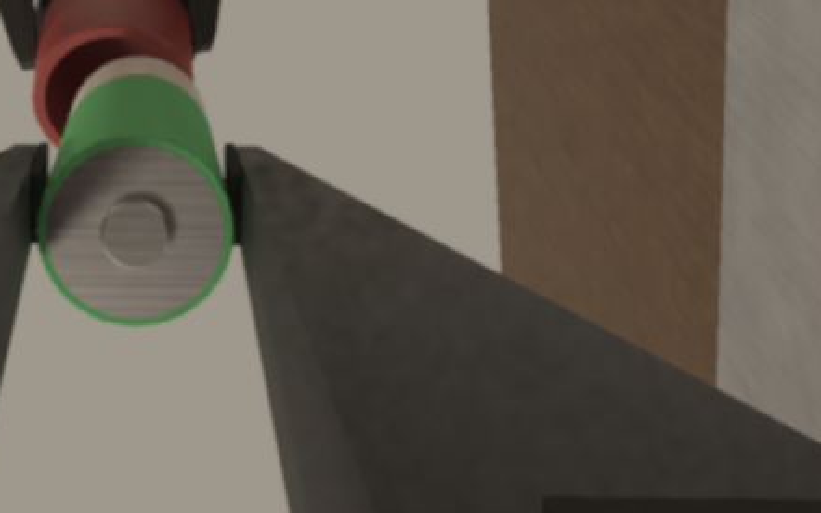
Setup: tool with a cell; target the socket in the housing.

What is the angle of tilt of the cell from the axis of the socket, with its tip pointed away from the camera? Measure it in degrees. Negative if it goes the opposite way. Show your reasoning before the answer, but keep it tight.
Tip at (139, 123)
50 mm back along its center line: (136, 192)
If it were straight, that would be at (137, 315)
The difference has a component of 110.9 px toward the camera
At about 6.88 px/mm, that's 110.9 / 6.88 = 16.1 mm
Its rear end leans asin(16.1 / 50) = 19° that way, so its tip points away from the camera
Answer: 19
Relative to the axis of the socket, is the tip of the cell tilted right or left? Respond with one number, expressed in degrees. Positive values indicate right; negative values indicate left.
1
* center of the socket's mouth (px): (113, 99)
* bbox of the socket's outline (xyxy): [44, 37, 182, 159]
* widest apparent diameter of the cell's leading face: 136 px
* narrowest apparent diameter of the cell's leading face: 133 px
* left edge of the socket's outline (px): (44, 97)
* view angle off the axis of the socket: 27°
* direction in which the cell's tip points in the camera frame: [0.01, -0.18, 0.98]
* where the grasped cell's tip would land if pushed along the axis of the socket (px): (139, 100)
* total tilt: 19°
